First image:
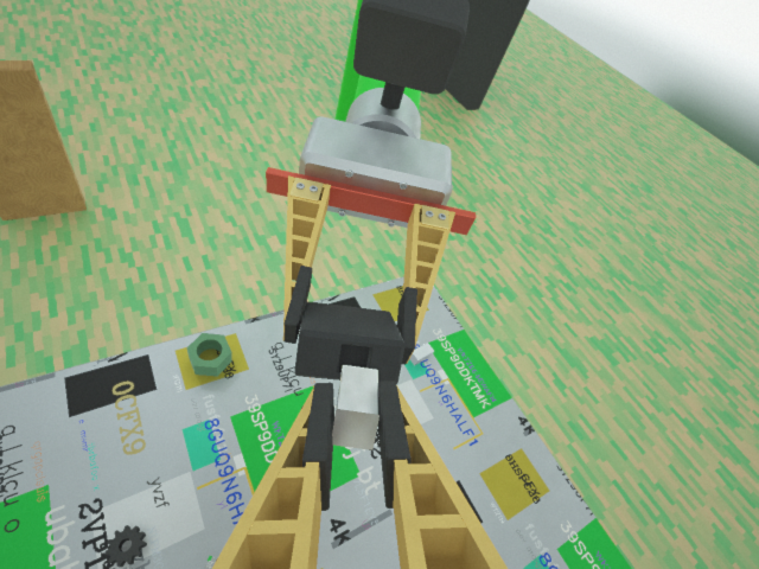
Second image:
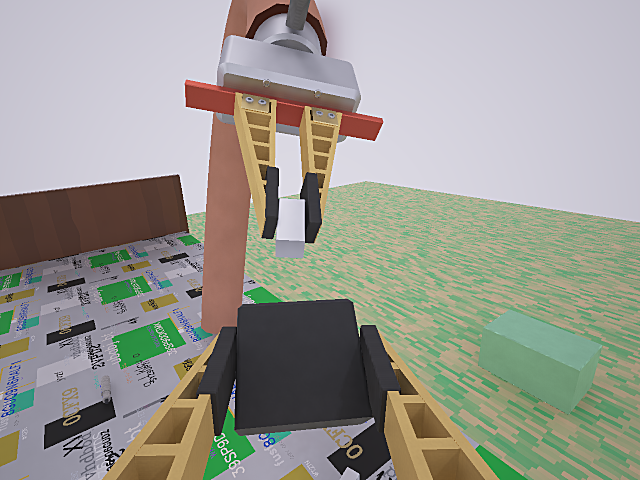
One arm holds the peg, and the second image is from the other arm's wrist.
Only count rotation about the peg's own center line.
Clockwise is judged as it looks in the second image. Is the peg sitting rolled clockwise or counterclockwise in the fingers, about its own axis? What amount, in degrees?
Counterclockwise, 9 degrees

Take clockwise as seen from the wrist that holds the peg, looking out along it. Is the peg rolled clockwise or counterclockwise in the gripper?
Clockwise

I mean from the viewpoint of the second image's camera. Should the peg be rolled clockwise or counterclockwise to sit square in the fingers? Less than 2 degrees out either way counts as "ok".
Clockwise
